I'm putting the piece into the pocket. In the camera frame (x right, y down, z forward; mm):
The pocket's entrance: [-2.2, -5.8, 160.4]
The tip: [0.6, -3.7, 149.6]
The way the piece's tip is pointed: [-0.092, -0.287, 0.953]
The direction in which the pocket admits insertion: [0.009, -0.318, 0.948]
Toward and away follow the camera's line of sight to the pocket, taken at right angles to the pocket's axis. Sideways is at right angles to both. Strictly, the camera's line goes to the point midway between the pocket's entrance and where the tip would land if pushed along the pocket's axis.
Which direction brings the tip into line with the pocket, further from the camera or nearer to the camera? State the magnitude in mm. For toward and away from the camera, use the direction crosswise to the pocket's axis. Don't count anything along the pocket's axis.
1.6 mm further

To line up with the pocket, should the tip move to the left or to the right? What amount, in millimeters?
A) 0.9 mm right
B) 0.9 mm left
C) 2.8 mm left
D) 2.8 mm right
C

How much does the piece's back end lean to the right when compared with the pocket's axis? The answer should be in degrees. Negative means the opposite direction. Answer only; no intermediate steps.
+6

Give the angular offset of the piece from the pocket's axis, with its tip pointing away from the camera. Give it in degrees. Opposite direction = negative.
+2
